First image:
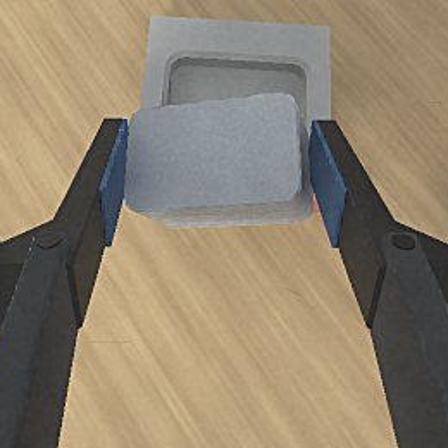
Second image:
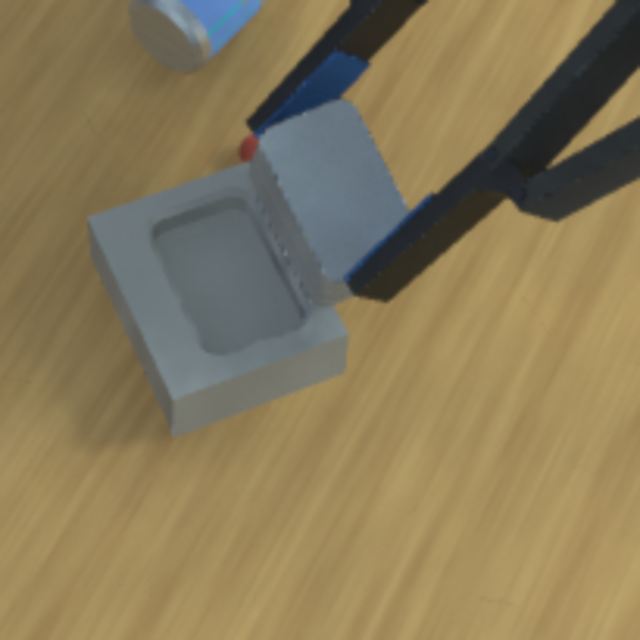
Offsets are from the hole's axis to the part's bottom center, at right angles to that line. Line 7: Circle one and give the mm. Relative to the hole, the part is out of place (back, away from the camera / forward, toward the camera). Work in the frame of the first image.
Forward, toward the camera, 33 mm
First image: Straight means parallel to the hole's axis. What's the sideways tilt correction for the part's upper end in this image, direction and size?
Right, 18°
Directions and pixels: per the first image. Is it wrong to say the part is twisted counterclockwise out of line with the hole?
No
